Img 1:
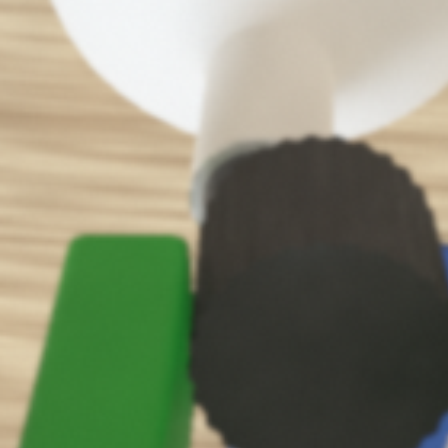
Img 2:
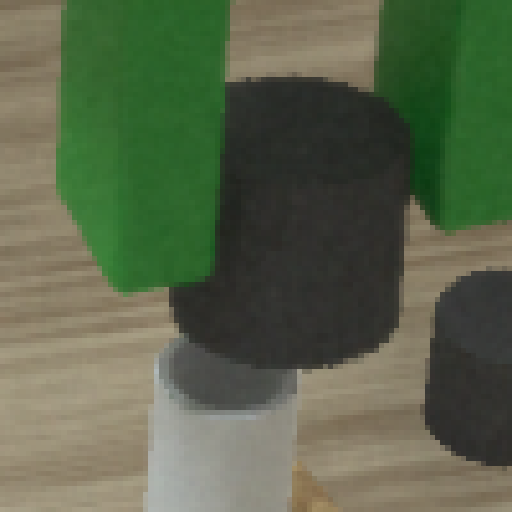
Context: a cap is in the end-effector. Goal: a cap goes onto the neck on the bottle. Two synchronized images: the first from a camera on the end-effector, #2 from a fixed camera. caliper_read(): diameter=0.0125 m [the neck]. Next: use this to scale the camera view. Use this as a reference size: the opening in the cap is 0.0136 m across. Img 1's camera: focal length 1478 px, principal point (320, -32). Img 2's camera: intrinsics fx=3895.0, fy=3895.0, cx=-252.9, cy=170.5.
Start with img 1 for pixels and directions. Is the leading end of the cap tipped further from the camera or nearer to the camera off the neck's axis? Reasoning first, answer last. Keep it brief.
Leading end at (318, 243)
10 mm back along its center line: (322, 309)
If it were straight, that would be at (317, 325)
The difference has a component of 15.1 px nearer to the camera
At about 10.56 px/mm, that's 15.1 / 10.56 = 1.4 mm
Its rear end leans asin(1.4 / 10) = 8° that way, so its leading end points further from the camera
Answer: further
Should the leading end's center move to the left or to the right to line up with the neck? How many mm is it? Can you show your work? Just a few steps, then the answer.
Leading end at (318, 243), neck at (262, 200)
Gap along the axis ≈ 5.7 mm
Pushed straight on, it lands at (318, 202)
Its miss has a component of 55.8 px to the right
Scale that way ≈ 11.84 px/mm
Offset = 55.8 / 11.84 = 4.7 mm
Answer: 4.7 mm left
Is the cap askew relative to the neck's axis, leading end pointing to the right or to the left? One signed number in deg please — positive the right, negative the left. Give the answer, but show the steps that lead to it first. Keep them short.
Leading end at (318, 243)
10 mm back along its center line: (322, 309)
If it were straight, that would be at (317, 325)
The difference has a component of 4.2 px to the right
At about 13.36 px/mm, that's 4.2 / 13.36 = 0.3 mm
Its rear end leans asin(0.3 / 10) = 2° that way, so its leading end points to the left
Answer: -2
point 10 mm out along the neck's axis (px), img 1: (257, 275)
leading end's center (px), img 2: (284, 309)
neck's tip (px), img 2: (227, 370)
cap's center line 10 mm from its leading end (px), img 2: (289, 207)
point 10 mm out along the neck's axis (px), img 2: (234, 280)
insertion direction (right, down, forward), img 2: [0.02, 0.79, 0.61]
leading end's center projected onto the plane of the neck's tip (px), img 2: (279, 361)
